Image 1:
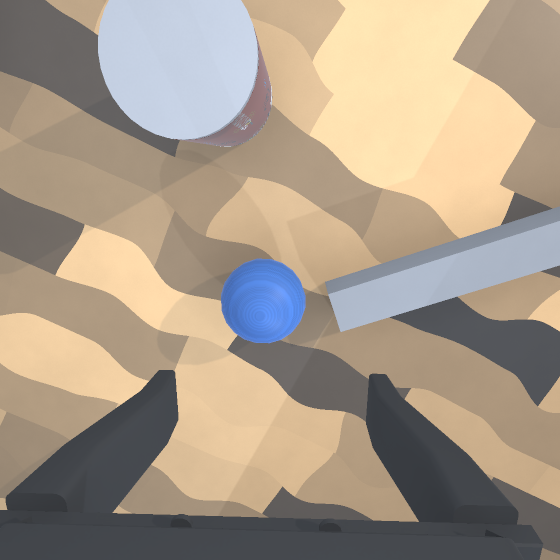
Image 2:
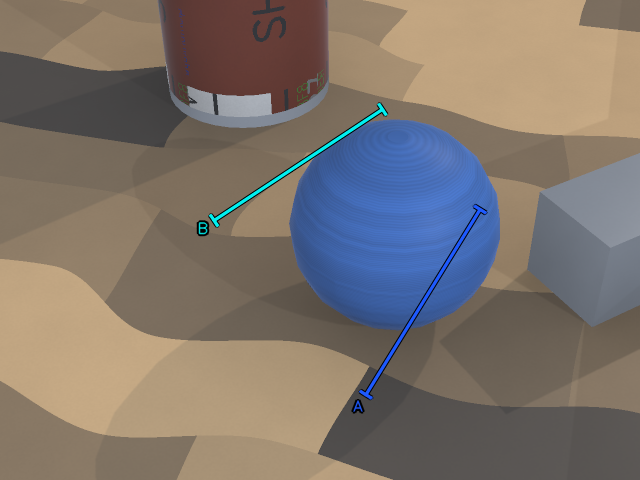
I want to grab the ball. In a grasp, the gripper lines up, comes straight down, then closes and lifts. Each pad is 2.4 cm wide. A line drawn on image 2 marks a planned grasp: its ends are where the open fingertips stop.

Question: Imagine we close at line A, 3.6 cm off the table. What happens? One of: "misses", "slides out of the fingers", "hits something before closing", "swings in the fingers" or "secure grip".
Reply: hits something before closing
